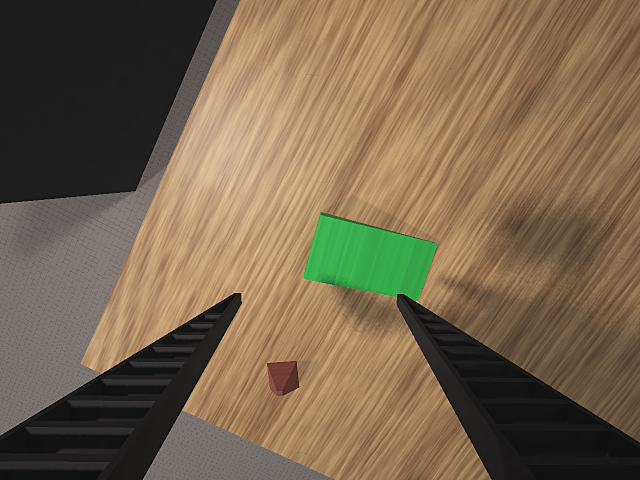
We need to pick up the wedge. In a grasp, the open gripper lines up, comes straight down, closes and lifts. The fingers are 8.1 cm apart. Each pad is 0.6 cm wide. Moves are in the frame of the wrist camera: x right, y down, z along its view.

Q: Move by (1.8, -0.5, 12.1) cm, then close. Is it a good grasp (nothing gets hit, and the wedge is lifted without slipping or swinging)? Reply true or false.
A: false
